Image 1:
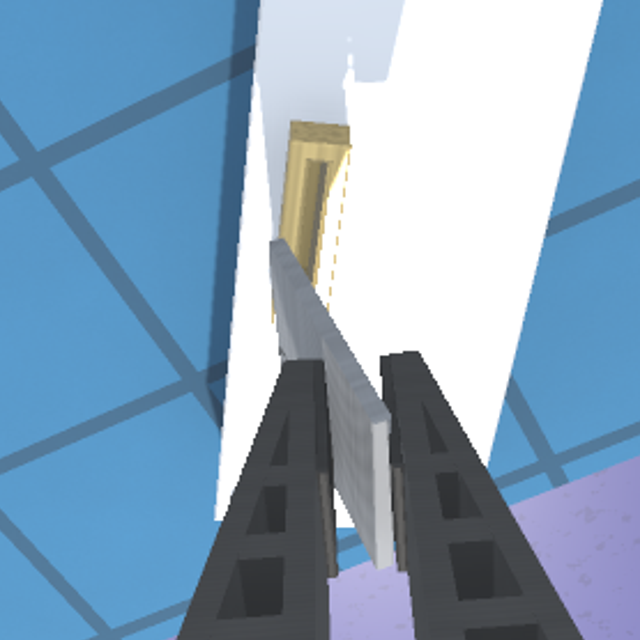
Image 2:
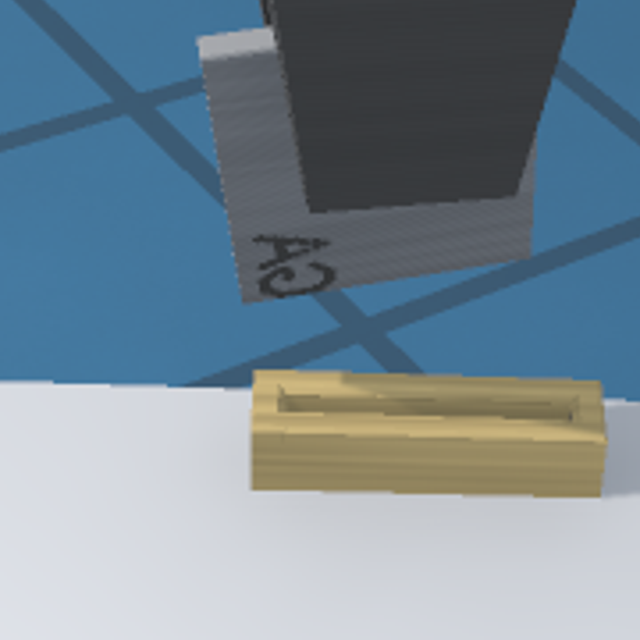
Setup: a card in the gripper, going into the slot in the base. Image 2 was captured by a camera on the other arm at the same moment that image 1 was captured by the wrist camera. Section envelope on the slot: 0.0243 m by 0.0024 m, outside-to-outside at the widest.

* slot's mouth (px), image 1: x=309, y=242
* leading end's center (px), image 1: x=282, y=312
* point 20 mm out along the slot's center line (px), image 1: x=311, y=328
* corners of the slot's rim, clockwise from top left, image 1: x=309, y=163, x=328, y=164, x=308, y=315, x=291, y=314
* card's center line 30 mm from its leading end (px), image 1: x=376, y=485
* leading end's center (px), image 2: x=385, y=272
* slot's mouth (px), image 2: x=430, y=402
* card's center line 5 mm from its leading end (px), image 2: x=384, y=238
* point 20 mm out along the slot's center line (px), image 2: x=440, y=209
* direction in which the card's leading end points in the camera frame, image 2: [-0.07, 0.43, 0.90]
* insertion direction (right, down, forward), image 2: [-0.11, 0.72, 0.69]
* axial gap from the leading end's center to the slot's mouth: 0.0112 m
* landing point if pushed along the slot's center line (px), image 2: x=382, y=376
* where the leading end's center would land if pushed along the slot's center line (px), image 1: x=283, y=265
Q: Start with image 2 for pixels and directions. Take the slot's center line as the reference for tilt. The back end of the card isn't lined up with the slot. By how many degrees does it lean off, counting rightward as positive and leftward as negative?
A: -3°
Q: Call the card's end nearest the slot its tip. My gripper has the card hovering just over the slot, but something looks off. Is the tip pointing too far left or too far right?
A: Too far right.
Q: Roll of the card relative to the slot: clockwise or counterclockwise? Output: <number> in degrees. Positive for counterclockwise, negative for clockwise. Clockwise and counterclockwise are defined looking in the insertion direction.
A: 11
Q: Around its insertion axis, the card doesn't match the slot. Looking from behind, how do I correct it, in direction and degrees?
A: Clockwise by 11°
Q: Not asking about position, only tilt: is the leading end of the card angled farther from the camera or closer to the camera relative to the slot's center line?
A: farther
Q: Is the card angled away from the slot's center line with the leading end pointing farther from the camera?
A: yes
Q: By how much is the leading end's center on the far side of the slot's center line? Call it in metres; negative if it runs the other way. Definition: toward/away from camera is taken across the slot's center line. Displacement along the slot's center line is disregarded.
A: 0.0031
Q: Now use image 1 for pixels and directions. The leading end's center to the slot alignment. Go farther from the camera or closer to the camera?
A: closer
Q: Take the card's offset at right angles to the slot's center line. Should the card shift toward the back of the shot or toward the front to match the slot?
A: Toward the front
